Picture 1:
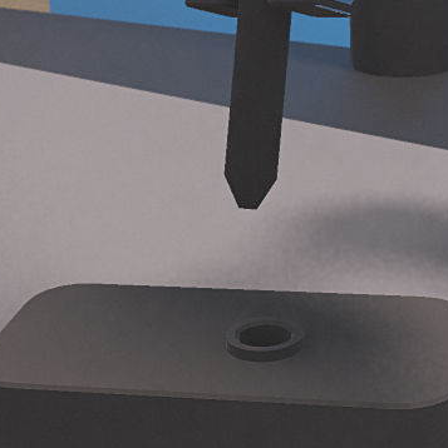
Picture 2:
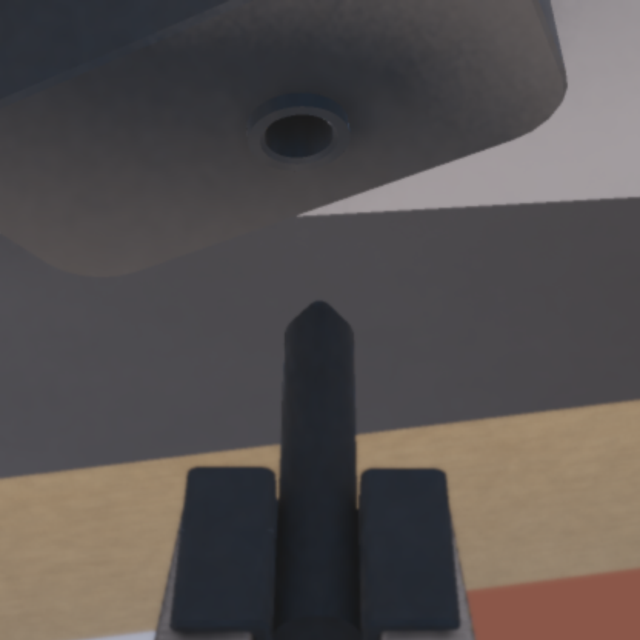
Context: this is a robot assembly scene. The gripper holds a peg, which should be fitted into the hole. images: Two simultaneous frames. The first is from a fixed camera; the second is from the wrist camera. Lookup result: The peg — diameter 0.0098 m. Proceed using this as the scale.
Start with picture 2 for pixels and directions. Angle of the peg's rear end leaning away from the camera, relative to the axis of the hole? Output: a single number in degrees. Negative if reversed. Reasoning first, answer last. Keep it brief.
If it were straight, the peg would be seen about 62° from end-on
It's seen about 41° from end-on
Its rear end leans 62 - 41 = 21° closer to the camera, so its tip points farther from the camera
=> -21
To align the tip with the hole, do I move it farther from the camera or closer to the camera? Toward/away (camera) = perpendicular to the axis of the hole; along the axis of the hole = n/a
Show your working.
Picture 2: tip at (319, 309), hole at (299, 140)
Picture 1: tip at (247, 208), hole at (264, 333)
Let g be the gap along the axis, d the offset away from picture 2's camera, and s the offset to the right in picture 2
s ≈ 0.1 mm
In picture 2 it looks 23.4 mm out along the axis: 0.8 g + 0.6 d = 23.4
In picture 1 it looks 23.1 mm out along the axis: 0.9 g - 0.35 d - 0.26 s = 23.1
Solving: g = 26.9 mm, d = 3.1 mm
=> Closer
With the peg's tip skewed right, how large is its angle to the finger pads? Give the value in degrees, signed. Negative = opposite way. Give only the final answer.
0
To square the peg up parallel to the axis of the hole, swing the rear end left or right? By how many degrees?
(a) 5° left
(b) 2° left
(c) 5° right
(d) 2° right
c
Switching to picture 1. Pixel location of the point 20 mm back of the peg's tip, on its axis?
(257, 99)
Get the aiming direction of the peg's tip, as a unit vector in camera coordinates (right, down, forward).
[-0.09, 0.99, 0.09]
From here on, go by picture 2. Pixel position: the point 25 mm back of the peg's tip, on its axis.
(318, 439)
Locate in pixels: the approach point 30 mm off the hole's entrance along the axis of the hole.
(320, 319)
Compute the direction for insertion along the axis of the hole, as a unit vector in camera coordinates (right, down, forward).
[-0.13, -0.94, 0.32]
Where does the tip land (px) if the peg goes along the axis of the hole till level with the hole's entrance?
(301, 152)
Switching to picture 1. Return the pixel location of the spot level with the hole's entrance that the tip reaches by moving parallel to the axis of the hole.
(255, 339)
